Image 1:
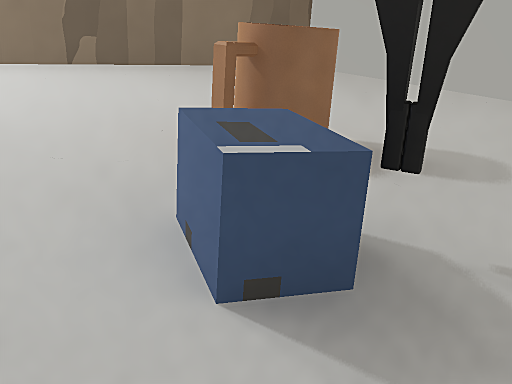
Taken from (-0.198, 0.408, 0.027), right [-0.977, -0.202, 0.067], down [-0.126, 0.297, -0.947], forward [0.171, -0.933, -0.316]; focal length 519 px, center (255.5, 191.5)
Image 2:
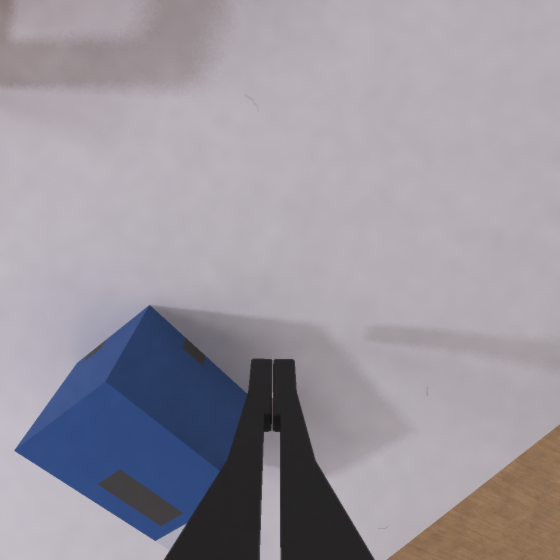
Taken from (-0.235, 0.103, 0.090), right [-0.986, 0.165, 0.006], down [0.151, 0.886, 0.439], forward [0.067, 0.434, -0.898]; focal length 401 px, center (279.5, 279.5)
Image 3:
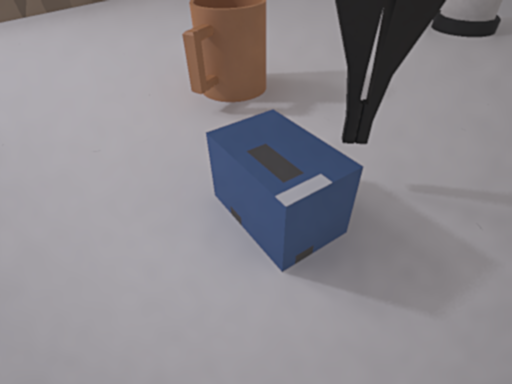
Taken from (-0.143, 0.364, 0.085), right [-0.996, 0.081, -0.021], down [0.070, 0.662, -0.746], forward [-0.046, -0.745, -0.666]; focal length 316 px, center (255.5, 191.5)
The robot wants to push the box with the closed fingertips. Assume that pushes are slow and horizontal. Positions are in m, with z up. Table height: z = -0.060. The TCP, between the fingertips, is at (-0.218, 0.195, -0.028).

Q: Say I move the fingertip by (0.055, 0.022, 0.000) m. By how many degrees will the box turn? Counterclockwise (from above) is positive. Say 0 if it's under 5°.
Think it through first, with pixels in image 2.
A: The push goes from (272, 366) to (147, 429).
In image 2, it goes mostly left.
The center of mass is at (159, 425). Projected to the push's height, it's at (154, 439).
The push's line passes above the center of mass.
Pushing left, above the center of mass, turns it counterclockwise.
Answer: 24

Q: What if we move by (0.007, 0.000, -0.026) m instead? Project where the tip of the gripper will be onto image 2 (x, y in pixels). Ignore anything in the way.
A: (258, 329)

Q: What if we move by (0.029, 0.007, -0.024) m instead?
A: (210, 352)

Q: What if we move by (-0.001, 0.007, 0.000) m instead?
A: (278, 381)

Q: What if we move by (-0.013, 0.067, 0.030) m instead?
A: (337, 557)

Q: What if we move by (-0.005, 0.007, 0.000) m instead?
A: (287, 379)
